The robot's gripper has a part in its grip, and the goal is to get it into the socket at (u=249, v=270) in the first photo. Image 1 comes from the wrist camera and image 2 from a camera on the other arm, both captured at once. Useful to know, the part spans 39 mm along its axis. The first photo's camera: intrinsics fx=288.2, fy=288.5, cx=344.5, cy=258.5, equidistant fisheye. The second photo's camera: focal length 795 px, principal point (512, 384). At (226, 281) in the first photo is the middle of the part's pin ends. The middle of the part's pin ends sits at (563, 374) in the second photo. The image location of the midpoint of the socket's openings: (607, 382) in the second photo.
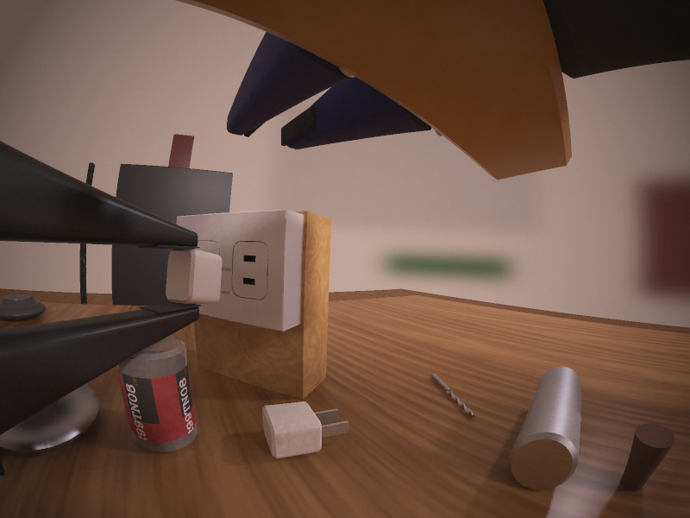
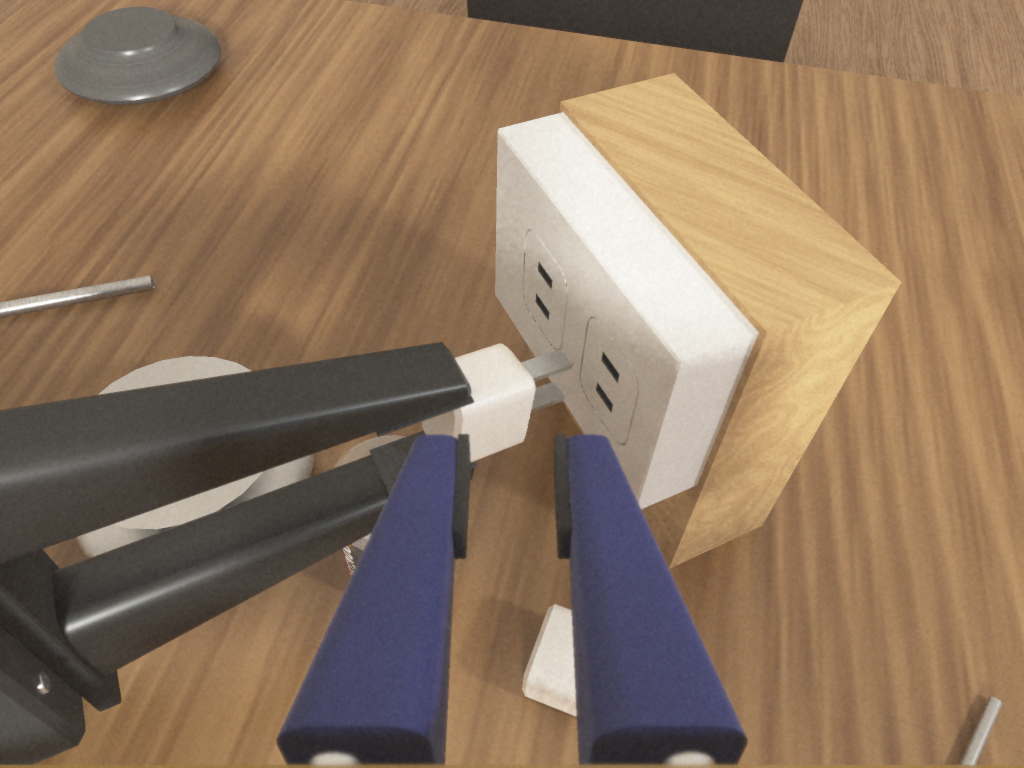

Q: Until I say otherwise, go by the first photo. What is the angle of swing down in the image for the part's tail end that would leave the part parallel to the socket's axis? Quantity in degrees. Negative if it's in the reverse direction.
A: 7
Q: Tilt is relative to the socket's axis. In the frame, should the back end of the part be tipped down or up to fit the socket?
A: down
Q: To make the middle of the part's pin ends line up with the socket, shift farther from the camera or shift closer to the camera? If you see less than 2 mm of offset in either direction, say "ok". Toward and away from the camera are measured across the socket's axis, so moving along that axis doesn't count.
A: closer
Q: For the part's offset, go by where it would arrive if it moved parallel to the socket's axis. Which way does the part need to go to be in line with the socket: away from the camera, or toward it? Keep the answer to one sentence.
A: It needs to go toward the camera.
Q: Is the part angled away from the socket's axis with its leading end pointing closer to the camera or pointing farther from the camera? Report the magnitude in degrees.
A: 6° farther
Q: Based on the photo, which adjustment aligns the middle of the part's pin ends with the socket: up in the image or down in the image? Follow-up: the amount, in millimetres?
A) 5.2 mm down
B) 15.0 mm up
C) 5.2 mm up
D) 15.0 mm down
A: C
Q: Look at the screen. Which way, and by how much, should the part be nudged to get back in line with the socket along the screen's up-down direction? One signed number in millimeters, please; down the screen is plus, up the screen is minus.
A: -5.2 mm
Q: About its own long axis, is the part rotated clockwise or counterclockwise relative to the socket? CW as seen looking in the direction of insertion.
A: counterclockwise
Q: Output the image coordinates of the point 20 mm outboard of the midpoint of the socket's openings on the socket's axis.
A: (225, 271)
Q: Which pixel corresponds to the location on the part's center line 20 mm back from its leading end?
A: (203, 278)
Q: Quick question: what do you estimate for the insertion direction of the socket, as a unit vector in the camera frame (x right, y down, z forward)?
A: [0.32, 0.00, 0.95]
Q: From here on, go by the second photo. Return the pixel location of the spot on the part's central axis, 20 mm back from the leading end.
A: (500, 397)
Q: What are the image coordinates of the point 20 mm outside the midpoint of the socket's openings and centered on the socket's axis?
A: (538, 408)
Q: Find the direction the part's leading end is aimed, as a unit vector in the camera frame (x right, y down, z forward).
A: [0.85, -0.30, 0.44]
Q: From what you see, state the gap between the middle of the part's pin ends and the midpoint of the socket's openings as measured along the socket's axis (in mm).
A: 6.2
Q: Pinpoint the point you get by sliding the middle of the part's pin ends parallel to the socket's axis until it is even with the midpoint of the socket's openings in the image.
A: (583, 367)
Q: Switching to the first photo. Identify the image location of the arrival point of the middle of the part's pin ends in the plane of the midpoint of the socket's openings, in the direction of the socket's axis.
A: (233, 280)
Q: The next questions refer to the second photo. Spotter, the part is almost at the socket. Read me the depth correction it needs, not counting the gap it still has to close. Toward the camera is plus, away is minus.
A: +12.2 mm
